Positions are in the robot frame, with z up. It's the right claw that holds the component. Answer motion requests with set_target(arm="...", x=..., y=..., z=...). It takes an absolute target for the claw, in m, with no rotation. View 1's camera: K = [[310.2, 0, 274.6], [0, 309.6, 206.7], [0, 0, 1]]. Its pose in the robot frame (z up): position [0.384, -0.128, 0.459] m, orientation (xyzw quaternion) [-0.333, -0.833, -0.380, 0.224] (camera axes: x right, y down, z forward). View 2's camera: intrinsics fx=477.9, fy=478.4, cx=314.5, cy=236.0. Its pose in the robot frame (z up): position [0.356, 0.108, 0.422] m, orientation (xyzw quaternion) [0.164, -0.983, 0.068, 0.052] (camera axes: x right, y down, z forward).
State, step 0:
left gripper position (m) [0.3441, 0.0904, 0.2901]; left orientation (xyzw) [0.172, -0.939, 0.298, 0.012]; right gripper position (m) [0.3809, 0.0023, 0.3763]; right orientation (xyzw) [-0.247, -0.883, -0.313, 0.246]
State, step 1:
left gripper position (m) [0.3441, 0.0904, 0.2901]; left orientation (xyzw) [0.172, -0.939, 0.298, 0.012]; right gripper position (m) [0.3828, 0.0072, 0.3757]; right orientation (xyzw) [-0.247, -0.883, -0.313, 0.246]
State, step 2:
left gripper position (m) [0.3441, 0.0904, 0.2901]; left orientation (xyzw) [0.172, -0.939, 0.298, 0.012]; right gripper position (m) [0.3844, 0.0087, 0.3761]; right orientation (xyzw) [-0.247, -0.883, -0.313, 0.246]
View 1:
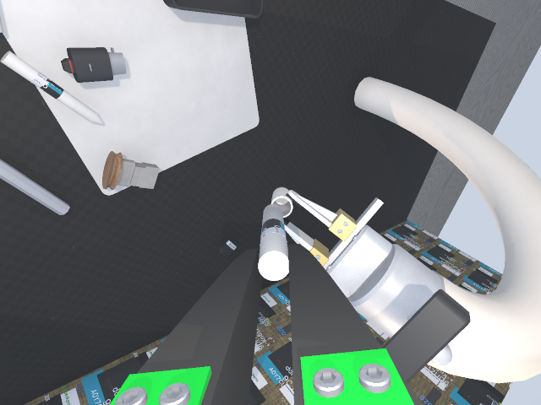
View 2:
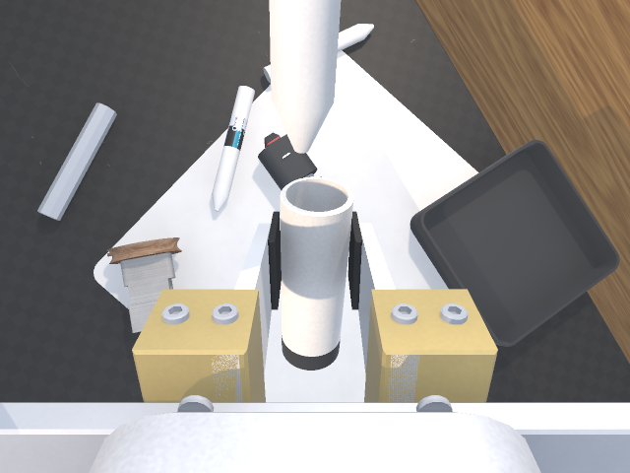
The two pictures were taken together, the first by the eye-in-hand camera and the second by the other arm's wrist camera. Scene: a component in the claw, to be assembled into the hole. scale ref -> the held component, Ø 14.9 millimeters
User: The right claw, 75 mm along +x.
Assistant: set_target(arm="right", x=0.4594, y=0.0087, z=0.3761)

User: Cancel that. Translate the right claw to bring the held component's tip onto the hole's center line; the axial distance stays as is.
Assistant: set_target(arm="right", x=0.3796, y=0.0115, z=0.3808)

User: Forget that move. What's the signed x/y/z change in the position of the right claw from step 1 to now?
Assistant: [0.0016, 0.0015, 0.0004]
